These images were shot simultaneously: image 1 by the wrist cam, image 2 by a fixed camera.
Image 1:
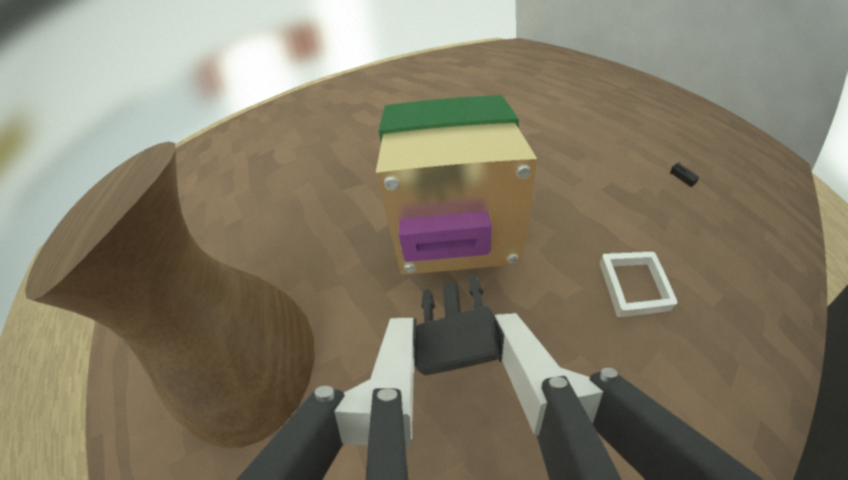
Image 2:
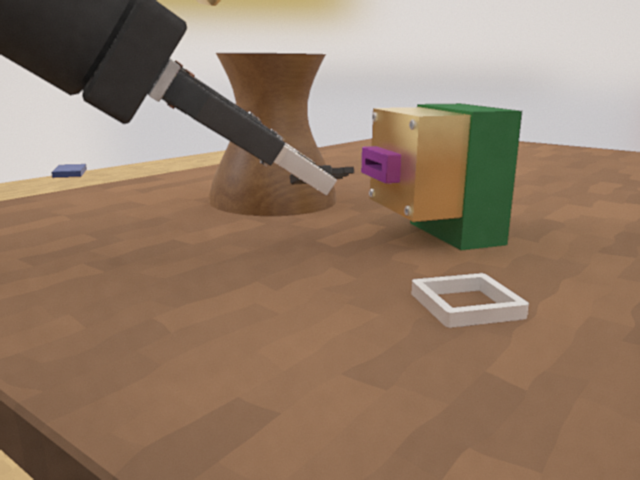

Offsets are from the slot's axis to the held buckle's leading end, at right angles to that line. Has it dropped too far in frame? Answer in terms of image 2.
Yes
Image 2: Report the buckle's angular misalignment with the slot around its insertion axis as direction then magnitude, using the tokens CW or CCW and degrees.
CCW 20
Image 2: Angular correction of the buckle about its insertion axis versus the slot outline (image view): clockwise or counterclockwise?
clockwise
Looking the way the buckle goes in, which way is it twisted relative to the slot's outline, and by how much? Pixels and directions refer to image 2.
Counterclockwise, 20°
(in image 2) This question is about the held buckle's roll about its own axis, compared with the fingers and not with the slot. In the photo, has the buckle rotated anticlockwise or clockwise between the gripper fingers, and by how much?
It has rotated 26° anticlockwise between the fingers.
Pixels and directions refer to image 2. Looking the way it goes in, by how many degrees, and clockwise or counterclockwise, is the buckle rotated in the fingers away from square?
It's rotated 26° counterclockwise away from square.
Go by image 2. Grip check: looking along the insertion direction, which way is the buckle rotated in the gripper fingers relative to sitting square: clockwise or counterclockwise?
Counterclockwise
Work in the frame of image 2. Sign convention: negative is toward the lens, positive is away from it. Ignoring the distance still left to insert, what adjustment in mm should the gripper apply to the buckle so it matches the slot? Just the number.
-0.8
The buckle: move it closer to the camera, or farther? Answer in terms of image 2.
Closer
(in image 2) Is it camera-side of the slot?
No.
